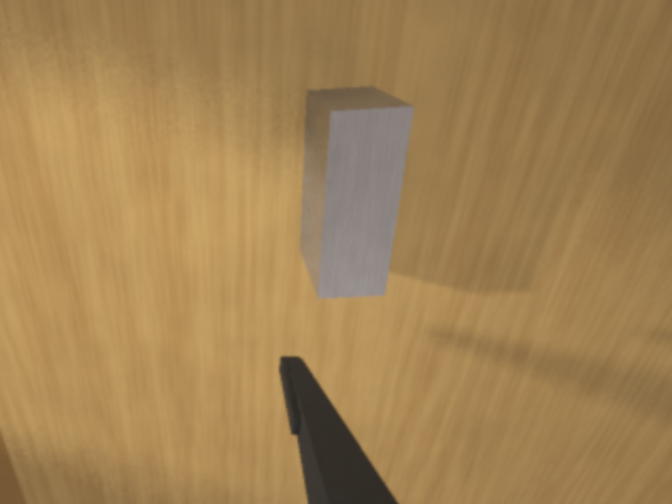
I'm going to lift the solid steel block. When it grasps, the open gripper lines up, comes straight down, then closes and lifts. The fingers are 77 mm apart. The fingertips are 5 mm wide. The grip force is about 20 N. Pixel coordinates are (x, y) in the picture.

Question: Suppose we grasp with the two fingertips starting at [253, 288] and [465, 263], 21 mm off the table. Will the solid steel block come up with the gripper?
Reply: Yes.
